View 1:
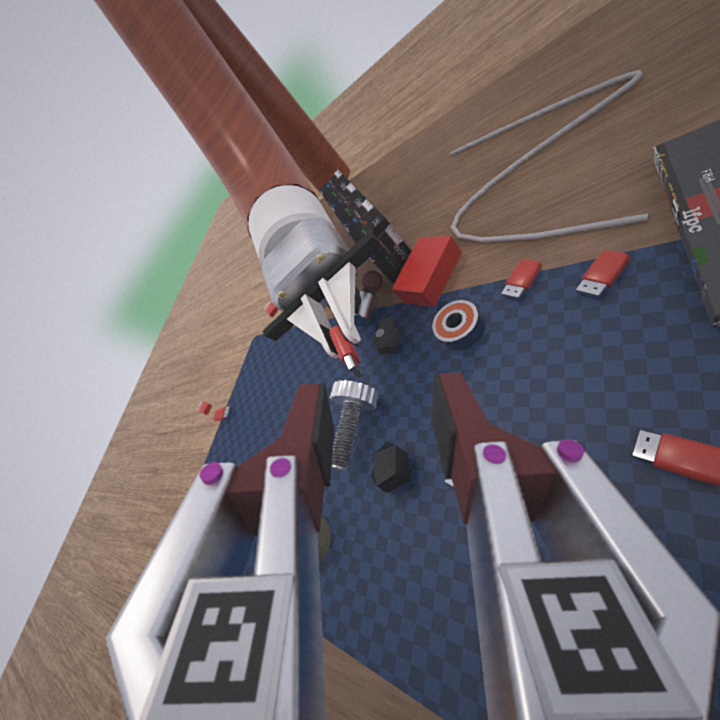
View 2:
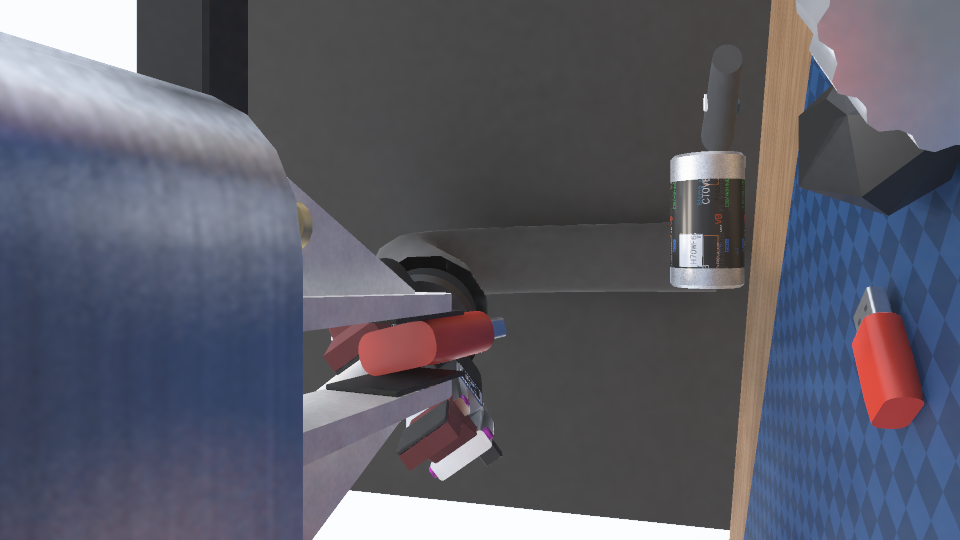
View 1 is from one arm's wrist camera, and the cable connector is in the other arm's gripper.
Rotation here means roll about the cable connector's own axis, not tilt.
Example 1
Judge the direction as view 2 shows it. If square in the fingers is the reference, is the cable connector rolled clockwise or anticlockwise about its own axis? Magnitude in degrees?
14.1° anticlockwise

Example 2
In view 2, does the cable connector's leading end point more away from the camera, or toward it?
away

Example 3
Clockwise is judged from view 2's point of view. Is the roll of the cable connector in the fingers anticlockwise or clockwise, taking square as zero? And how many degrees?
14.1° anticlockwise

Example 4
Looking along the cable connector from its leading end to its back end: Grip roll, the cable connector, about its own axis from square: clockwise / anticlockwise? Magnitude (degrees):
14.1° clockwise
